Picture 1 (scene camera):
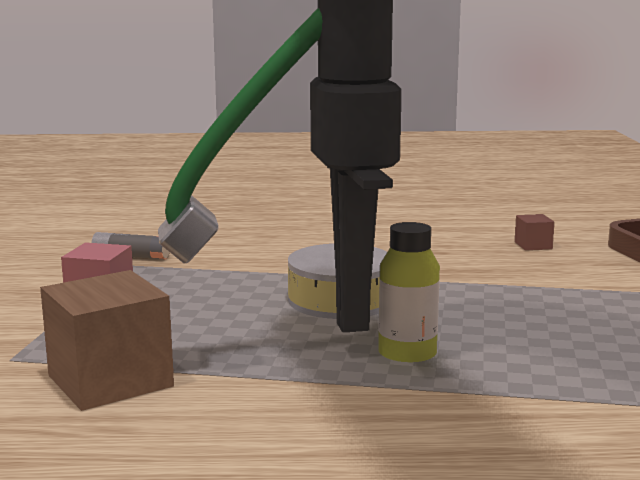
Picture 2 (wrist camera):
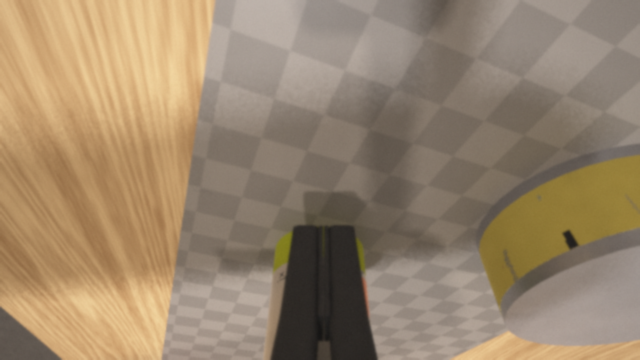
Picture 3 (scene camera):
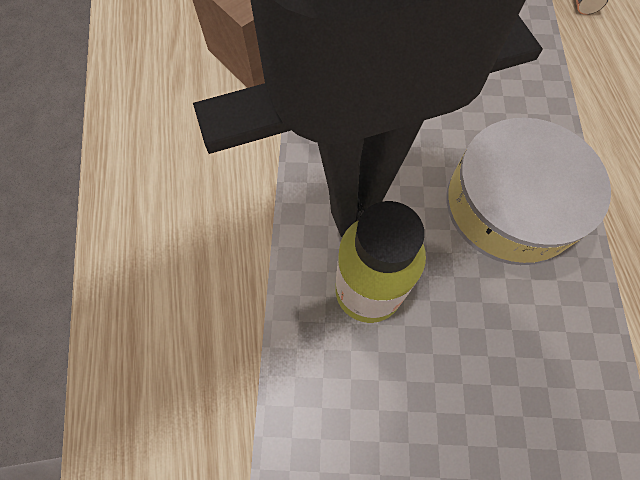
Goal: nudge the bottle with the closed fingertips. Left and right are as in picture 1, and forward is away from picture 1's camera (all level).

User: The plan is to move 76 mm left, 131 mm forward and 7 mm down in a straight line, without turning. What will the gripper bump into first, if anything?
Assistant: The can
